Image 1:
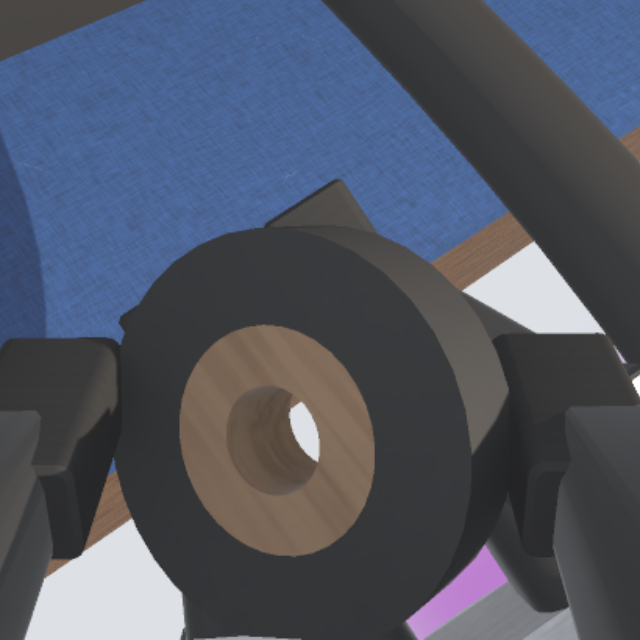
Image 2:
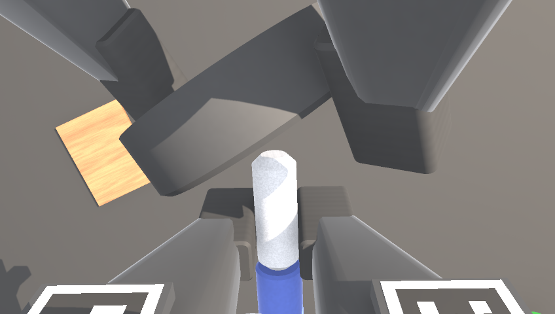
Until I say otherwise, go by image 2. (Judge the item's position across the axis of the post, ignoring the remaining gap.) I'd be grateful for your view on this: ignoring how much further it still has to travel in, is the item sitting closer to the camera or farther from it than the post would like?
closer

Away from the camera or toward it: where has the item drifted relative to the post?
Toward it

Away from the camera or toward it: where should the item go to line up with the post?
Away from it

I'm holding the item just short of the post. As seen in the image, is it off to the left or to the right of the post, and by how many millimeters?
To the left, 1.5 mm

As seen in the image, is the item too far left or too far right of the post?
Too far left

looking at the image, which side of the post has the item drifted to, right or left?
left

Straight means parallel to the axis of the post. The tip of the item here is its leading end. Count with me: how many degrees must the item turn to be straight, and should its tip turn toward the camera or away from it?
9 degrees, away from the camera.

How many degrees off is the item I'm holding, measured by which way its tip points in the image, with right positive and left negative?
31°

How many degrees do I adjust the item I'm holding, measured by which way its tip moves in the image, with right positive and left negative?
-31°

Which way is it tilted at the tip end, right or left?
right
